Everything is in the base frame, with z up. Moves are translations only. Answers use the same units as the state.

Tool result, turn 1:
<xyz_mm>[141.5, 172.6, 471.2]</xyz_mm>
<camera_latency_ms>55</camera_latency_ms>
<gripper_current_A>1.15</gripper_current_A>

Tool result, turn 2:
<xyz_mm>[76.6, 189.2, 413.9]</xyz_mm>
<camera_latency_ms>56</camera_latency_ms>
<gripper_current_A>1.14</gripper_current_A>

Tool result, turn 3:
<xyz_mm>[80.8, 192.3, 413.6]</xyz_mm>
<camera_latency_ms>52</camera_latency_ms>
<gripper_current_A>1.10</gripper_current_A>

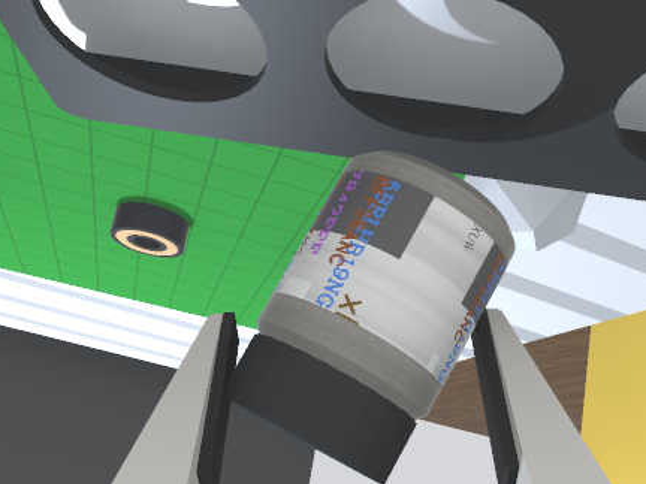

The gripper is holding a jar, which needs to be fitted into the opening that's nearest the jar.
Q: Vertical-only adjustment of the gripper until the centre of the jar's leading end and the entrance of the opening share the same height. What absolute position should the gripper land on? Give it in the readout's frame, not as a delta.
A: [80.8, 192.3, 398.9]
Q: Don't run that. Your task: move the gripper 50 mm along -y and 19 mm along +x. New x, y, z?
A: [99.8, 142.3, 413.6]
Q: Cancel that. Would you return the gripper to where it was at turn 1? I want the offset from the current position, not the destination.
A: [60.7, -19.7, 57.6]
